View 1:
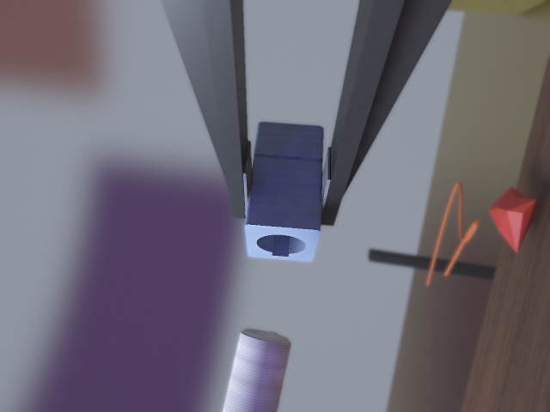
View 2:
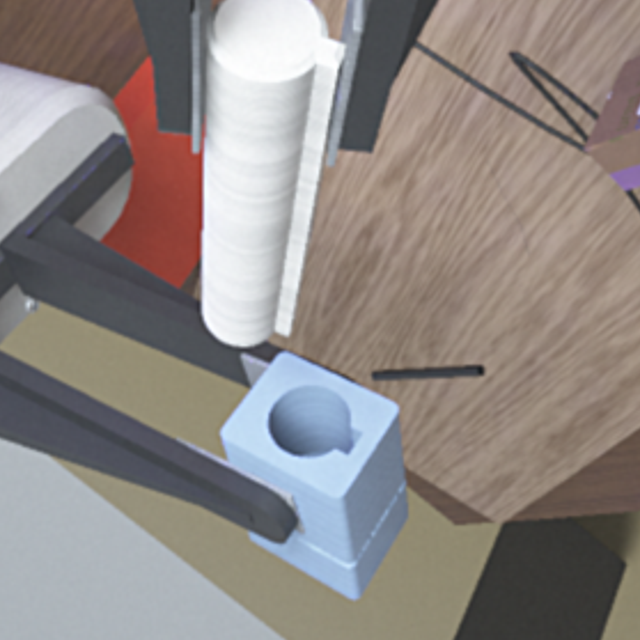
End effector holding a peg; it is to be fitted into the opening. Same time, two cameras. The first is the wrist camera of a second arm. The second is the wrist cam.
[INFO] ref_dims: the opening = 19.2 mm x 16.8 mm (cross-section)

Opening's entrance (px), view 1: [281, 244]
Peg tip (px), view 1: [266, 334]
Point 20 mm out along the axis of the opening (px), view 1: [276, 303]
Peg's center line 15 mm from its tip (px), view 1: [254, 388]
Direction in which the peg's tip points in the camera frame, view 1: [0.22, -0.96, 0.16]
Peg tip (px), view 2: [242, 310]
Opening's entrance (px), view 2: [309, 420]
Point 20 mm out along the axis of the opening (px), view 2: [297, 359]
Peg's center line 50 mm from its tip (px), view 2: [254, 176]
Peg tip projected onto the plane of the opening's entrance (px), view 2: [265, 408]
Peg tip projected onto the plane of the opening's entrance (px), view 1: [275, 233]
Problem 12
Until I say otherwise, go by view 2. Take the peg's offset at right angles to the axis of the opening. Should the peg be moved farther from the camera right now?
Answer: No
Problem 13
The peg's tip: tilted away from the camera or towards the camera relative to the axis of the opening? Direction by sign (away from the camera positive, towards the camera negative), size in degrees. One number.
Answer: +18
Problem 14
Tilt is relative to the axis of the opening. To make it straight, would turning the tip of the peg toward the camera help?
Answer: Yes
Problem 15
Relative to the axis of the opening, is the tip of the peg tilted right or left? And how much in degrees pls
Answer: Left, 7°
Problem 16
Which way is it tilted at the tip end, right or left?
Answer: left
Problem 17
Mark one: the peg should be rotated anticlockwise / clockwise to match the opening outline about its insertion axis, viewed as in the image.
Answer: clockwise
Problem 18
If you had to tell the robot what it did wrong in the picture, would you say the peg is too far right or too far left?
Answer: I'd say it's too far left.
